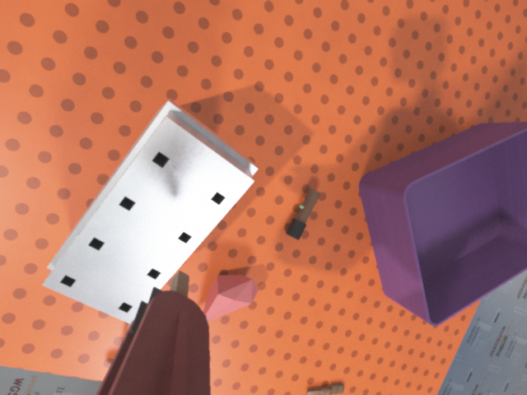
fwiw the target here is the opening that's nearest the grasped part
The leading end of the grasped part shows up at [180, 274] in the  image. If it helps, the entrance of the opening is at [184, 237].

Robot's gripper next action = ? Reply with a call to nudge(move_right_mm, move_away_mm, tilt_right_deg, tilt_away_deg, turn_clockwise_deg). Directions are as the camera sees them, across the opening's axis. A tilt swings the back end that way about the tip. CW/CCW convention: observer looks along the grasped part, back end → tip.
nudge(-0.1, -0.1, 0, 0, 0)
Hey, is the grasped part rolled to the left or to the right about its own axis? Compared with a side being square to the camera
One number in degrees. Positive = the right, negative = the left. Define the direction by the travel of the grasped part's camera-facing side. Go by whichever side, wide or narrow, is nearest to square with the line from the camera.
30
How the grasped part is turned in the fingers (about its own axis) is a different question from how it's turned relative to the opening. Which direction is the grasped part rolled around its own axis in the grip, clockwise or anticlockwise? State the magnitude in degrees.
0°
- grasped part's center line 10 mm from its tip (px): [179, 290]
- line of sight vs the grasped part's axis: 38°
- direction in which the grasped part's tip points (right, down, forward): [-0.15, -0.43, 0.89]
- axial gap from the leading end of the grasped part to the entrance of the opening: 30 mm
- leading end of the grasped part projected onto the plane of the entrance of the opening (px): [185, 237]
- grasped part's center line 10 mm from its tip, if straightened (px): [179, 290]
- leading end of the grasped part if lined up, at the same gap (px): [180, 274]
